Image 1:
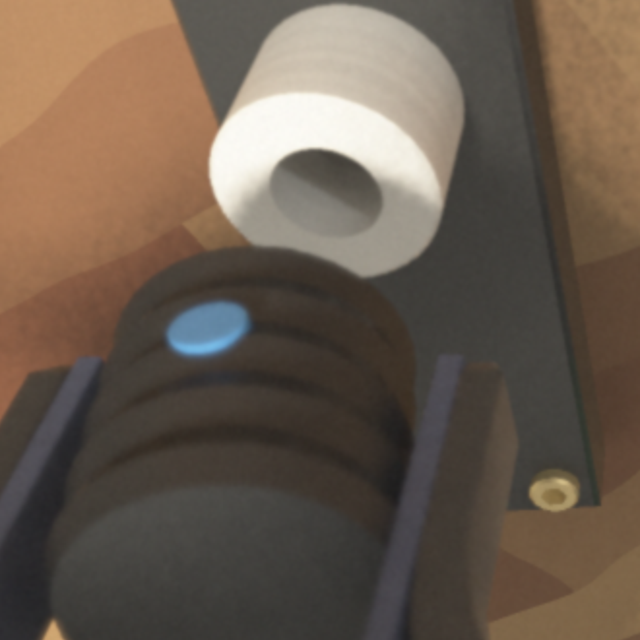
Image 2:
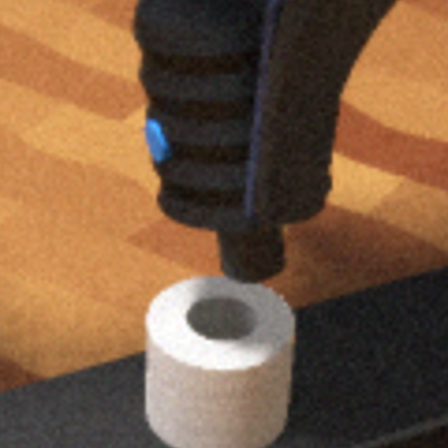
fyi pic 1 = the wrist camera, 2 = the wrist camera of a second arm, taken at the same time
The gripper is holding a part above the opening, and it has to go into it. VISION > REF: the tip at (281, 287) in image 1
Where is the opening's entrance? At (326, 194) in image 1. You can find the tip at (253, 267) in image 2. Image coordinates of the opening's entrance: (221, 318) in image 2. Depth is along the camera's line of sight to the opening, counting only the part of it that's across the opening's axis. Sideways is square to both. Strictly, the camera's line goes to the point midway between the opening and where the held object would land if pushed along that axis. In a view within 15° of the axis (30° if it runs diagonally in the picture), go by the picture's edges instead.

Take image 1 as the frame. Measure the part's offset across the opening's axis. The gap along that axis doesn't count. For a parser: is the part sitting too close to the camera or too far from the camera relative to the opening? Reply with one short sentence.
It is too far from the camera.
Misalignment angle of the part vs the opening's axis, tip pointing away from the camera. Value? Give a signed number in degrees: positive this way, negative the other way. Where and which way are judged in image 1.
10
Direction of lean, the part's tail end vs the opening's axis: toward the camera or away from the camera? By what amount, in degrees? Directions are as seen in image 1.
Toward, 10°
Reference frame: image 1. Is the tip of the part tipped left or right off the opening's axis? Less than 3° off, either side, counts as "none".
Left
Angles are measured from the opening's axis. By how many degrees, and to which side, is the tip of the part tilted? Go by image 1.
6° to the left
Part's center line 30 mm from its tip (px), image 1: (246, 524)
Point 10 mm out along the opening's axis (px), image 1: (302, 261)
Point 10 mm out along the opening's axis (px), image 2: (225, 259)
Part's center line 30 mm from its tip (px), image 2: (228, 56)
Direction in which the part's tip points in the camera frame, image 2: [0.12, 0.86, 0.49]
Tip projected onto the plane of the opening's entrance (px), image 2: (249, 324)
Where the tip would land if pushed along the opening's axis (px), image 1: (306, 221)
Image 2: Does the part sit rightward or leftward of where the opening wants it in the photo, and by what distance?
Rightward, 3.9 mm
